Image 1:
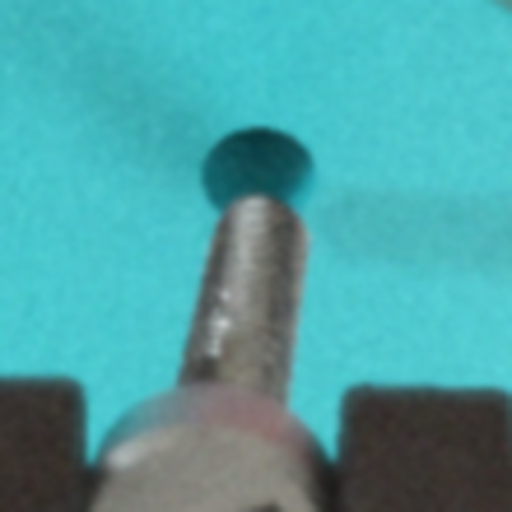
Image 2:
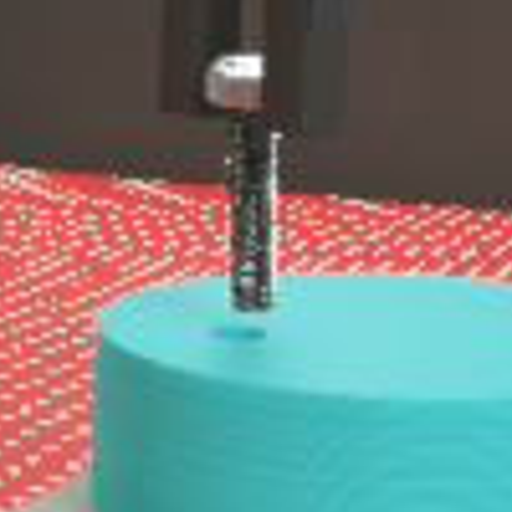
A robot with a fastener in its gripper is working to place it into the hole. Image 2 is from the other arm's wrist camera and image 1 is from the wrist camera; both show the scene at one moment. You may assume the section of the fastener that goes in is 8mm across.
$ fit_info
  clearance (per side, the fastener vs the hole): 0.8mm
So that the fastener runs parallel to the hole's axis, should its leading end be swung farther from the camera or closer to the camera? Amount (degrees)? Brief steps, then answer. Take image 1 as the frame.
If it were straight, the fastener would be seen about 32° from end-on
It's seen about 26° from end-on
Its rear end leans 32 - 26 = 6° closer to the camera, so its leading end points farther from the camera
So: Closer, 6°
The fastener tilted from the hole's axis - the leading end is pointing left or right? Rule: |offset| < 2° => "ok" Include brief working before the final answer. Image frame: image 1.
Leading end at (261,238)
30 mm back along its center line: (223,440)
If it were straight, that would be at (263,485)
The difference has a component of 38.8 px left
At about 15.54 px/mm, that's 38.8 / 15.54 = 2.5 mm
Its rear end leans asin(2.5 / 30) = 5° that way, so its leading end points right
So: Right
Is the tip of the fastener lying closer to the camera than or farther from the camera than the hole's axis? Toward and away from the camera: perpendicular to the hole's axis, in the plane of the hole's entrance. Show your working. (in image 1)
Image 1: leading end at (261,238), hole at (259,177)
Image 2: leading end at (252,306), hole at (237,333)
Let g be the gap along the axis, d the offset away from image 1's camera, and s the offset to the right in image 1
s ≈ 0.2 mm
In image 1 it looks 4.9 mm out along the axis: 0.5 g + 0.87 d = 4.9
In image 2 it looks 4.7 mm out along the axis: 0.98 g + 0.15 d + 0.16 s = 4.7
Solving: g = 4.3 mm, d = 3.2 mm
So: Farther
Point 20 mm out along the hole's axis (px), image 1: (259,318)
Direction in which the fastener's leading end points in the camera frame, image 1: [0.00, -0.60, 0.80]
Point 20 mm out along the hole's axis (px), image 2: (242,215)
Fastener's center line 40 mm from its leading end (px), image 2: (254,72)
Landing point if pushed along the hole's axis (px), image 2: (251,331)
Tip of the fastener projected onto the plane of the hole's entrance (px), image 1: (261,211)
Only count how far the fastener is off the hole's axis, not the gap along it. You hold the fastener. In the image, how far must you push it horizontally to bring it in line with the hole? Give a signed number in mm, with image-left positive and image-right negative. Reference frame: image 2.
+2.2 mm
